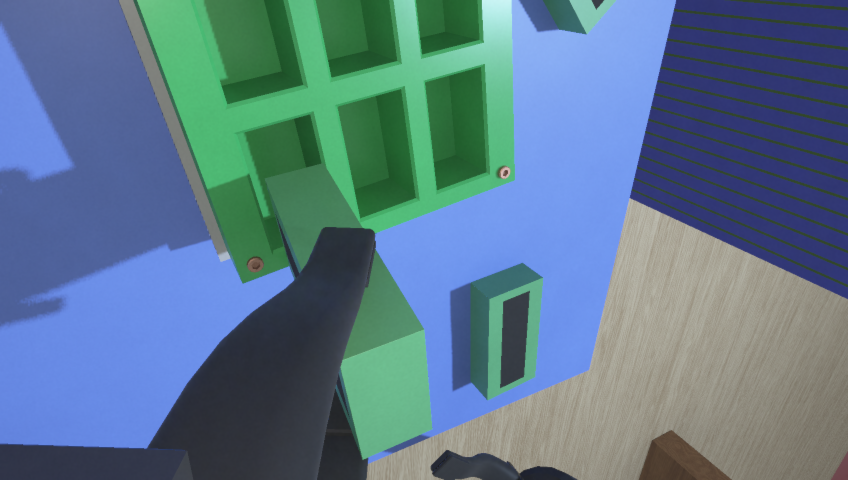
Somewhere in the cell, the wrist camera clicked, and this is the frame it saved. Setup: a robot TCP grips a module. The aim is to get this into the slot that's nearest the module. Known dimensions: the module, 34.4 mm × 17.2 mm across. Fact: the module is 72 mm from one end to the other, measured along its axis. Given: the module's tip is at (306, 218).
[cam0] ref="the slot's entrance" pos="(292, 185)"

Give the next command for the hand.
Swing the module's tail end 5 degrees right and 7 degrees up in the image, pivoting on its tip. Shift the module 2 mm left and 10 mm up in the image. Then guide it straight in.

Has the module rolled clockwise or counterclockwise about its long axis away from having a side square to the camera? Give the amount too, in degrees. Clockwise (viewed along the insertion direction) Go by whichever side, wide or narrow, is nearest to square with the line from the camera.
clockwise, 10 degrees

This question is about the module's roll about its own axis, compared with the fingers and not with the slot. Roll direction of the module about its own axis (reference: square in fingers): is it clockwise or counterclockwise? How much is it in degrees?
counterclockwise, 10 degrees

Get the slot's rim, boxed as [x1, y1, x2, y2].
[237, 114, 337, 251]

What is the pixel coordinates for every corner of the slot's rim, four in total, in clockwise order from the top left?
(237, 135), (311, 114), (337, 228), (274, 251)

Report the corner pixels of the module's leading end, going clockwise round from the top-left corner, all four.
(264, 178), (323, 162), (341, 253), (290, 269)

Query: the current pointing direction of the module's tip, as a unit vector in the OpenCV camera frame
[-0.40, -0.55, 0.73]

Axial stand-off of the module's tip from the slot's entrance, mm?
4 mm

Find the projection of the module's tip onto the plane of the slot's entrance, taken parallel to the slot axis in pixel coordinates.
(301, 213)
